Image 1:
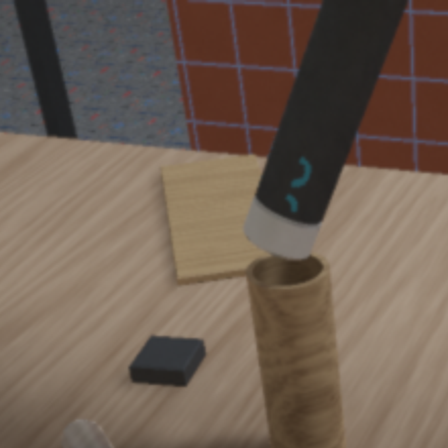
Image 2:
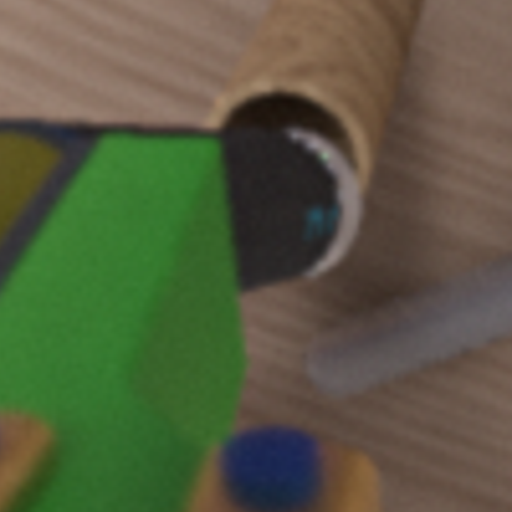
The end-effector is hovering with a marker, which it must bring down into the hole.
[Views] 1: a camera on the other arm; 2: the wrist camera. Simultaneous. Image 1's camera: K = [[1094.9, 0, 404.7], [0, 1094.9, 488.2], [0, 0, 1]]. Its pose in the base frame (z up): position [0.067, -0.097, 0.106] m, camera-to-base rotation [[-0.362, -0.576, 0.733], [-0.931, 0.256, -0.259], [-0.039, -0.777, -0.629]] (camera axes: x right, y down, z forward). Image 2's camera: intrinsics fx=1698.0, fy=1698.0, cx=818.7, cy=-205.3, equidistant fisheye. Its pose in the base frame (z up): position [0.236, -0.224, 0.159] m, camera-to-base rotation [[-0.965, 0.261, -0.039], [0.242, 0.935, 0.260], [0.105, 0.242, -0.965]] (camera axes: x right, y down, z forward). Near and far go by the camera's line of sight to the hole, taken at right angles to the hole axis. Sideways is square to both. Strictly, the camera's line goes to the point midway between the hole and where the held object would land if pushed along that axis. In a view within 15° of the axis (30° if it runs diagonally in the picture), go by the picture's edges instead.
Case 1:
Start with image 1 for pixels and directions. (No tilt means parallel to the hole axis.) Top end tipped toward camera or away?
away
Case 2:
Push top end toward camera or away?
toward
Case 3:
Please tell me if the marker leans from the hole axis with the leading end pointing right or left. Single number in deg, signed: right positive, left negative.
-26
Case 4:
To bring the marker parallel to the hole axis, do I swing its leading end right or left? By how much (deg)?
26° right
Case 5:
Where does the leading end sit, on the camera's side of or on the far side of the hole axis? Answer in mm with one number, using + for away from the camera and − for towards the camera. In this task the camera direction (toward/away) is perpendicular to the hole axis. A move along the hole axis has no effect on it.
-1.8
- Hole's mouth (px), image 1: (287, 268)
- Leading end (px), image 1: (275, 244)
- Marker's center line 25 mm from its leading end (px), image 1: (312, 143)
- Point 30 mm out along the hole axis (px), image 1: (273, 146)
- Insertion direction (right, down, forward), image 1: [0.04, 0.78, 0.63]
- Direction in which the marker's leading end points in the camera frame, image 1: [-0.39, 0.78, 0.49]
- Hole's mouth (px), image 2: (285, 157)
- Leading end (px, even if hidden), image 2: (291, 203)
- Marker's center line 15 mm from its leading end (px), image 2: (253, 208)
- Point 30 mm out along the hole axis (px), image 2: (232, 287)
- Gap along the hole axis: 7.6 mm
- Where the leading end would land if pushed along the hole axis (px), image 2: (303, 173)
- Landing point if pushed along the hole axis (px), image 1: (279, 273)
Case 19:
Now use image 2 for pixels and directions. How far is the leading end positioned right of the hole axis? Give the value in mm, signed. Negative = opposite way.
2.6
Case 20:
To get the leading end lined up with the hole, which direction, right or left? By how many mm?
2.6 mm left
